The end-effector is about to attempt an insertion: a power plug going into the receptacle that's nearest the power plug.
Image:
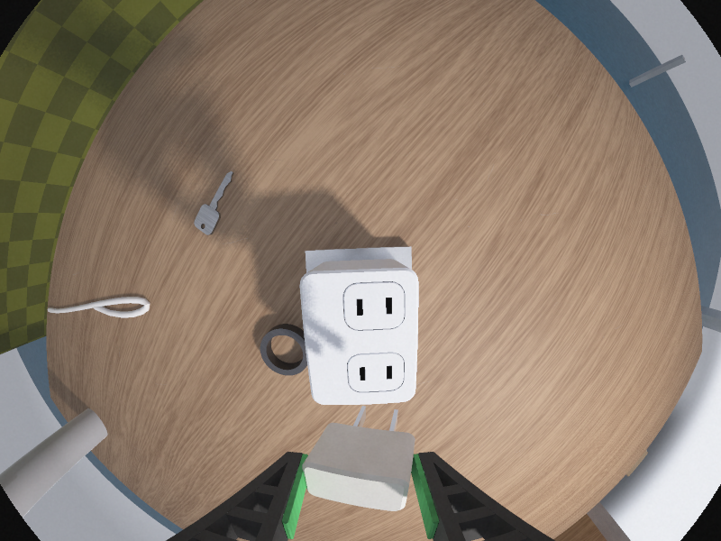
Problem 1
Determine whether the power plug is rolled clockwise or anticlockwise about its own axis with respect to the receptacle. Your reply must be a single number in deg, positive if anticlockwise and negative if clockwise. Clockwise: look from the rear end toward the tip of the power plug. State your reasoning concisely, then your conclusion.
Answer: Across its tip, its midline runs from (362, 411) to (397, 415)
Matched to the receptacle, that would run from (362, 412) to (397, 415)
So it's rolled about 2° clockwise
Final answer: -2

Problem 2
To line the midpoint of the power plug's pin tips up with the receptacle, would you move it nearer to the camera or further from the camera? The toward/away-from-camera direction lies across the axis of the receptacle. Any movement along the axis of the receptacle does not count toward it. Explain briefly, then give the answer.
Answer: Tip at (379, 413), receptacle at (376, 373)
Gap along the axis ≈ 25.4 mm
Pushed straight in, it lands at (376, 381)
Its miss has a component of 8.2 px further from the camera
Scale that way ≈ 1.76 px/mm
Offset = 8.2 / 1.76 = 4.7 mm
Final answer: Nearer

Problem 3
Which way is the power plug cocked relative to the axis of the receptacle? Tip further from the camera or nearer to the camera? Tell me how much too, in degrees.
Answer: Further, 4°

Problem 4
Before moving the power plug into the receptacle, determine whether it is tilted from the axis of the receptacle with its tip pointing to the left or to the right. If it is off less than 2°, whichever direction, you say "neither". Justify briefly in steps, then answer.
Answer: Tip at (379, 413)
30 mm back along its center line: (361, 466)
If it were straight, that would be at (386, 470)
The difference has a component of 23.8 px to the left
At about 3.34 px/mm, that's 23.8 / 3.34 = 7.1 mm
Its rear end leans asin(7.1 / 30) = 14° that way, so its tip points to the right
Final answer: Right

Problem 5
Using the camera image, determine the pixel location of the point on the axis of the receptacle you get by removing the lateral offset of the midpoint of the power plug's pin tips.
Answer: (379, 404)

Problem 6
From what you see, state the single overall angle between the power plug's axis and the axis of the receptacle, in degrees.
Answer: 14°
